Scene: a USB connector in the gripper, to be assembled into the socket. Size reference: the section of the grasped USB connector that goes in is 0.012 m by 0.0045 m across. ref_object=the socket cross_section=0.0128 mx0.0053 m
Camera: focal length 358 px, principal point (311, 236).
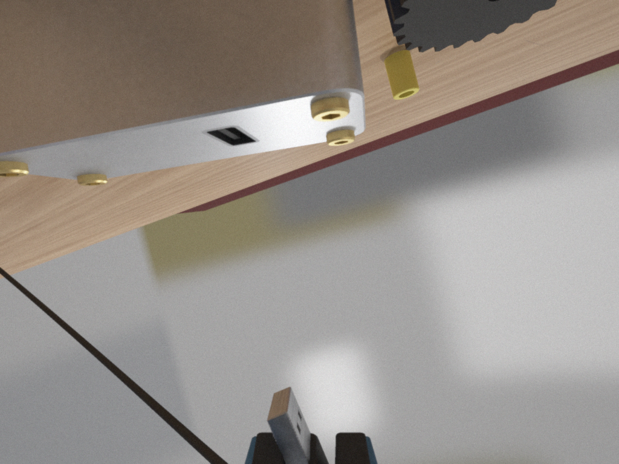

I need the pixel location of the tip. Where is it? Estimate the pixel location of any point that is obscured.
(279, 401)
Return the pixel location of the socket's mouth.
(233, 136)
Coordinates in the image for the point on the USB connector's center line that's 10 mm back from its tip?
(297, 443)
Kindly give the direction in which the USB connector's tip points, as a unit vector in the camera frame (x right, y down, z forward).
[-0.39, -0.92, -0.01]
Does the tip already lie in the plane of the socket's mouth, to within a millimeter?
No
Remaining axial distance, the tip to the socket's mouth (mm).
55.4 mm
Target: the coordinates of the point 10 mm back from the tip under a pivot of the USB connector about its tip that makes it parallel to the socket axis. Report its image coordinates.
(285, 446)
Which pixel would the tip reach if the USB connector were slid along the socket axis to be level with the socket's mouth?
(244, 145)
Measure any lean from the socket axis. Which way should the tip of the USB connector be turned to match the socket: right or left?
Right
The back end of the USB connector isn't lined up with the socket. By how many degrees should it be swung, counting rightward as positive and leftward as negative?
-15°
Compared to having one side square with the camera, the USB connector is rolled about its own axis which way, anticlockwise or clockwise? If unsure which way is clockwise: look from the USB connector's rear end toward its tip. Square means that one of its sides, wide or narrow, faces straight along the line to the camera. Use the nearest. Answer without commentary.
Anticlockwise
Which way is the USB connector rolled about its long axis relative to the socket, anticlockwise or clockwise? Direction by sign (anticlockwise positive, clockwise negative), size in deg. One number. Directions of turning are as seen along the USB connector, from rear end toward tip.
-9
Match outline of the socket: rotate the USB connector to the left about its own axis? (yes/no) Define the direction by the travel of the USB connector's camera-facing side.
Yes
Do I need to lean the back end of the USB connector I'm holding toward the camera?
No.
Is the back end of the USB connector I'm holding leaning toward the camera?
Yes.
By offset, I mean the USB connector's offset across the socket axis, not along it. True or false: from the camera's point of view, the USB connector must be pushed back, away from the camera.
False
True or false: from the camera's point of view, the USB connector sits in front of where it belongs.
False
